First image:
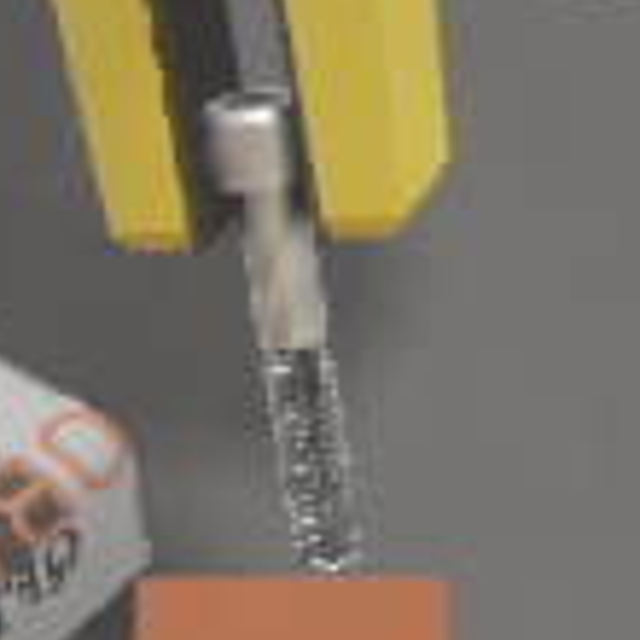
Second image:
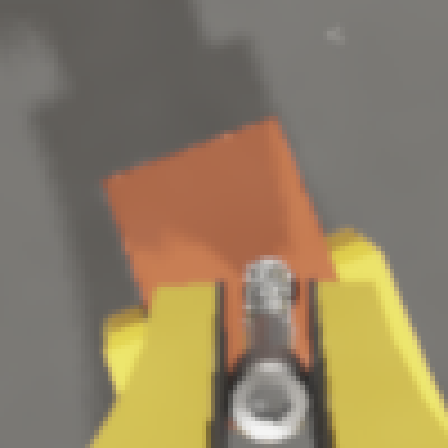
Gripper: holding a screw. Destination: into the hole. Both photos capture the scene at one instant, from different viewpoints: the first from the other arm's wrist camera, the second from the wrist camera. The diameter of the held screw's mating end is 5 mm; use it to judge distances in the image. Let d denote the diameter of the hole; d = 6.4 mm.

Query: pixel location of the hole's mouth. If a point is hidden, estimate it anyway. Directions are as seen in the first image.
(331,596)
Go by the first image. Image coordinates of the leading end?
(330,557)
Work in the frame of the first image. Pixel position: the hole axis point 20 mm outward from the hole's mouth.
(330,326)
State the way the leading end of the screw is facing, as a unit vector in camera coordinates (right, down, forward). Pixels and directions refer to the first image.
[0.16, 0.90, 0.40]
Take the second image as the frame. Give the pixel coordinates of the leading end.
(267,279)
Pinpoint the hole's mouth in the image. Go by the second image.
(271,290)
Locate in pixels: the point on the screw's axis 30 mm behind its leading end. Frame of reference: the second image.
(269,388)
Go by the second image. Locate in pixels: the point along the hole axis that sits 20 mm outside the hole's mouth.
(262,240)
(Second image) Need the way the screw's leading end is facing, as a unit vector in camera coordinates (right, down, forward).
[0.01, -0.26, 0.97]
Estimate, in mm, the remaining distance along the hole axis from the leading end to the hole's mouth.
3.0 mm
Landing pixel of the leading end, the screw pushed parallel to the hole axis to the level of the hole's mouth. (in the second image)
(268,286)
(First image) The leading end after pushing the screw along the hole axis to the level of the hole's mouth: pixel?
(330,597)
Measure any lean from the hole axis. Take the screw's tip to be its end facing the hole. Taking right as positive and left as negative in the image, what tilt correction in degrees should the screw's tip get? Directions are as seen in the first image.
-8.5°
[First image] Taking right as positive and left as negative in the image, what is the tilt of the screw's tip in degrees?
8.5°
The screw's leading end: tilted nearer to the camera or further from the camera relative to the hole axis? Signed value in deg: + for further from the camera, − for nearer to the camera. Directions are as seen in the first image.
33.8
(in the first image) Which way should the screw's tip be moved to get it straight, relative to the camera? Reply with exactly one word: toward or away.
toward
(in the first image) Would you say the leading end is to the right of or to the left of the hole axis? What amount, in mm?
left, 0.1 mm
